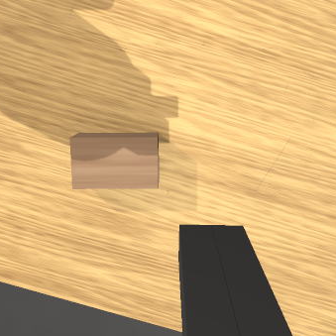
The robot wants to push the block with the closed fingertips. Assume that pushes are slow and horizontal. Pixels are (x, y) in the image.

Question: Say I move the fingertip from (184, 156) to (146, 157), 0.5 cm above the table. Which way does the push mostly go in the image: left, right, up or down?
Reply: left

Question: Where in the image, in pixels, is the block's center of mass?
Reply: (116, 159)

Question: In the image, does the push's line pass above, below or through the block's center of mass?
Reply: Through it

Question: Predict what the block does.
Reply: It slides along with almost no turn.
